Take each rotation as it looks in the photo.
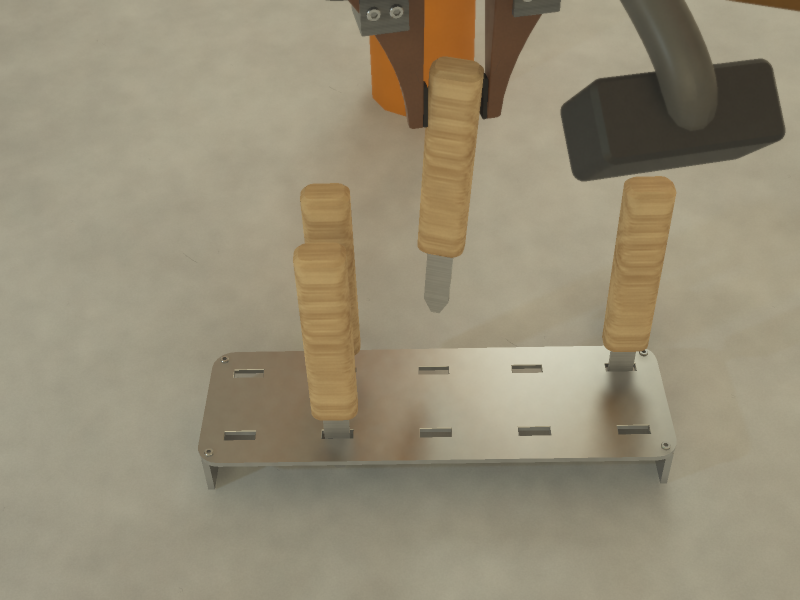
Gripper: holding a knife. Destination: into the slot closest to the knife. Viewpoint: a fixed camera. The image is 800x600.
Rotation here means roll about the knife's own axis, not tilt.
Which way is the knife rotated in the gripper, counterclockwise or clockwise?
Clockwise
